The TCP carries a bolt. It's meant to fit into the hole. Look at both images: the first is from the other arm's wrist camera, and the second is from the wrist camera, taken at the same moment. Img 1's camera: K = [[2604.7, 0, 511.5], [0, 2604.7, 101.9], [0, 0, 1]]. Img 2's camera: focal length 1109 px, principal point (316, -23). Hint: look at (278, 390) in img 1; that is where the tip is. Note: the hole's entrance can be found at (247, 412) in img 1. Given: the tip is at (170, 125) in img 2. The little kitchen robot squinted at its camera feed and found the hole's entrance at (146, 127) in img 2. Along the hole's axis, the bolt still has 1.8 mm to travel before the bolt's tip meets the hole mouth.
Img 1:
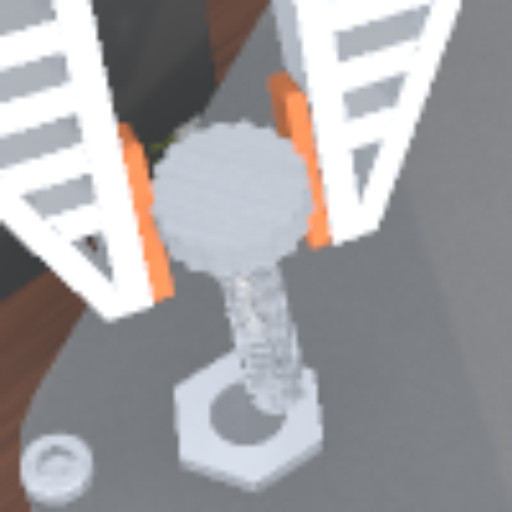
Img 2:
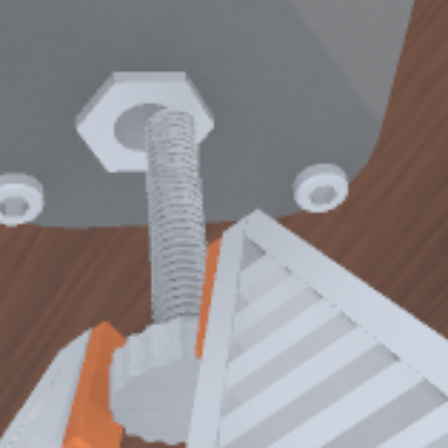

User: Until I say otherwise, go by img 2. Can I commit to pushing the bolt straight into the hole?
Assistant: No. Swing the bolt's back end 3 degrees right and 2 degrees towards the camera, pivoting on its tip. Shift the bolt 2.3 mm left and 1.6 mm away from the camera. Then slide it straight in.
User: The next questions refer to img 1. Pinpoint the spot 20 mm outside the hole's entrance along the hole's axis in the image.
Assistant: (228, 273)
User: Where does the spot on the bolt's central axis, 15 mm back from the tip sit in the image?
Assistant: (254, 291)
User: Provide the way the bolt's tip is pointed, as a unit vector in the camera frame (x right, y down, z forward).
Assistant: [0.06, 0.61, 0.79]
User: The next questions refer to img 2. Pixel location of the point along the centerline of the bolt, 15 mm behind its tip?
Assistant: (178, 251)
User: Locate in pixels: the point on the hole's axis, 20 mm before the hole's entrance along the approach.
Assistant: (165, 291)
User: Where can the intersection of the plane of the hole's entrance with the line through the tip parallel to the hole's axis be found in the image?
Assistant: (168, 112)
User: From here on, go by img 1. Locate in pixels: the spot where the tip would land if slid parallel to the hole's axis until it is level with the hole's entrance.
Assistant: (279, 402)
